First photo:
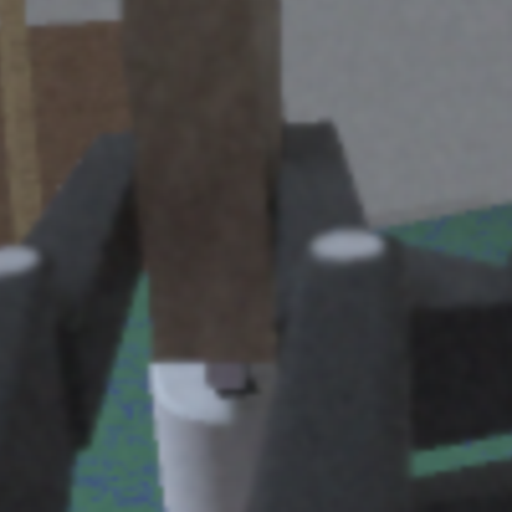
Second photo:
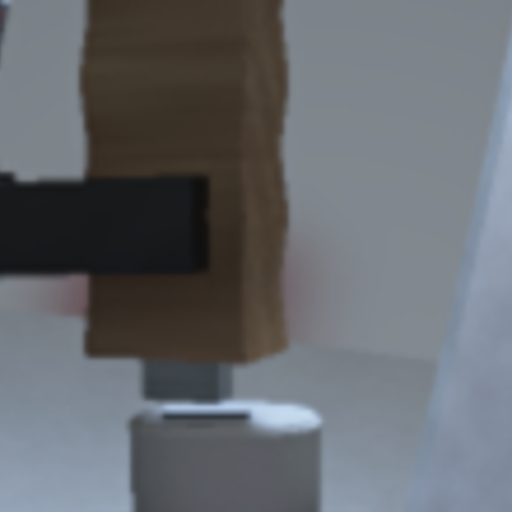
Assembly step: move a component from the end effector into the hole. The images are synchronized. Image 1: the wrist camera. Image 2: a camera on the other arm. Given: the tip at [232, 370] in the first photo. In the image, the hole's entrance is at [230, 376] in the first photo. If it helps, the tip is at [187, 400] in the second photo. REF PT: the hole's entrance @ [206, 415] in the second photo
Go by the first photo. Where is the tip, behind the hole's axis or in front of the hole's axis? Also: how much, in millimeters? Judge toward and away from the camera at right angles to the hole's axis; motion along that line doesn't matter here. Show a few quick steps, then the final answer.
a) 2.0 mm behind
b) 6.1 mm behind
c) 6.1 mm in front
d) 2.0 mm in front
The first photo: tip at [232, 370], hole at [230, 376]
The second photo: tip at [187, 400], hole at [206, 415]
Let g be the gap along the axis, d the offset away from the first photo's camera, and s the offset to the right in the first photo
s ≈ 0.2 mm
In the first photo it looks 0.6 mm out along the axis: 0.9 g + 0.44 d = 0.6
In the second photo it looks -2.0 mm across the axis (right is positive): 0.97 d - 0.24 s = -2.0
Solving: g = 1.7 mm, d = -2.0 mm
Answer: d
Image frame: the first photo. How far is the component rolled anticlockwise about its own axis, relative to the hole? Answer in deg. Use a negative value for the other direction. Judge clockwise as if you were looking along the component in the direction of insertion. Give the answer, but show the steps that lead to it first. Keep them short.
Across its tip, its midline runs from [215, 370] to [249, 370]
Matched to the hole, that would run from [215, 372] to [249, 367]
So it's rolled about 19° clockwise
Answer: -19
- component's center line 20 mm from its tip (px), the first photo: [217, 180]
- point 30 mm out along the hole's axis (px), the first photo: [208, 90]
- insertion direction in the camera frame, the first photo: [0.05, 0.97, 0.25]
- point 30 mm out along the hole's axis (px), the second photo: [202, 134]
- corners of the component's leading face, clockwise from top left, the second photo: [144, 400], [159, 395], [230, 399], [217, 405]
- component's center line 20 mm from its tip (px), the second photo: [185, 213]
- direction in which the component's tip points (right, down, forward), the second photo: [-0.01, 0.97, 0.26]
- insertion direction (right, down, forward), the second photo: [0.00, 0.97, 0.26]
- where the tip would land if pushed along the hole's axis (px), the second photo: [187, 415]
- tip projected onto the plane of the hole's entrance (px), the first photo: [233, 384]
